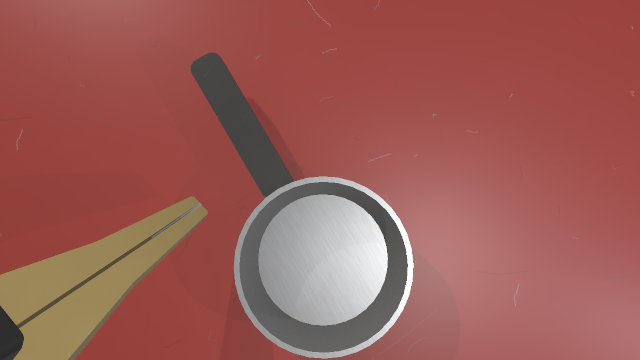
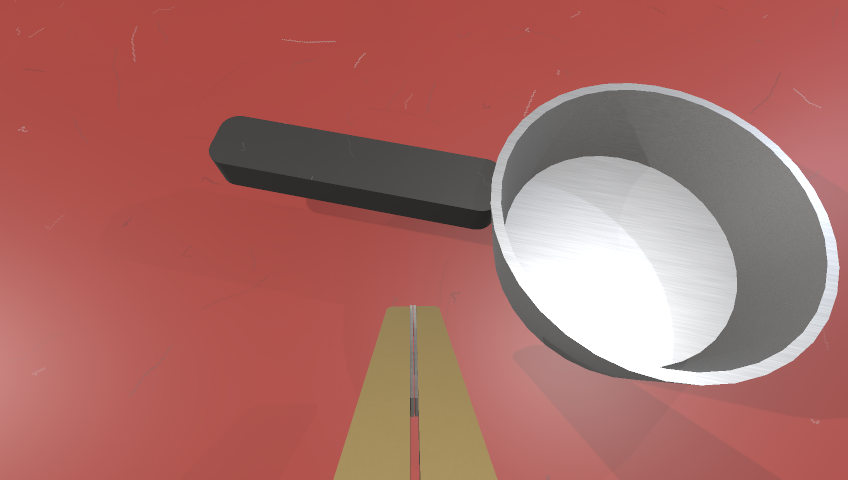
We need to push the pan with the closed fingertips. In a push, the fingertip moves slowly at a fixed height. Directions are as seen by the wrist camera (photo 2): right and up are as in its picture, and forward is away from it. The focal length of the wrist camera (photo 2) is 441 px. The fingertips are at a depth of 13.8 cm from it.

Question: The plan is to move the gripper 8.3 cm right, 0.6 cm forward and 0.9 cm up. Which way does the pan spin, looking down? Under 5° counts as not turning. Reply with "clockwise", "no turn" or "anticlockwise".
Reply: anticlockwise
